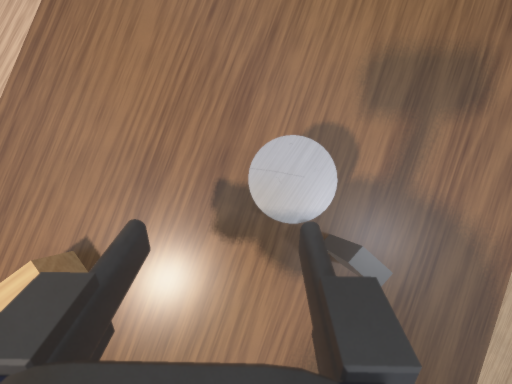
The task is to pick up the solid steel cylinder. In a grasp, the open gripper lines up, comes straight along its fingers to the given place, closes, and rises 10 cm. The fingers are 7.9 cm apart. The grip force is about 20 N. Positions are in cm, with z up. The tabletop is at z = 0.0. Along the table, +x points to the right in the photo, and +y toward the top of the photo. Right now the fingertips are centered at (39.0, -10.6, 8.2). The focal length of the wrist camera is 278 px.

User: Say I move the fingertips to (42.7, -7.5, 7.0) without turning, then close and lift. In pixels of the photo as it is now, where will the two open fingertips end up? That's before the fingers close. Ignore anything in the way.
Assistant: (222, 180) and (361, 182)

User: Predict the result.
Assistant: It's held firmly, and lifts cleanly.

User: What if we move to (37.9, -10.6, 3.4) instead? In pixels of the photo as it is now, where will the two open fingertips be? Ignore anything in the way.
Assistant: (160, 230) and (274, 231)

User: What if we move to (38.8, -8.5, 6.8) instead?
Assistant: (155, 198) and (291, 200)

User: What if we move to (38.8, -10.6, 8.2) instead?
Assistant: (145, 237) and (296, 239)

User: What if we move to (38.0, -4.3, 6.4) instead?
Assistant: (146, 128) and (277, 129)
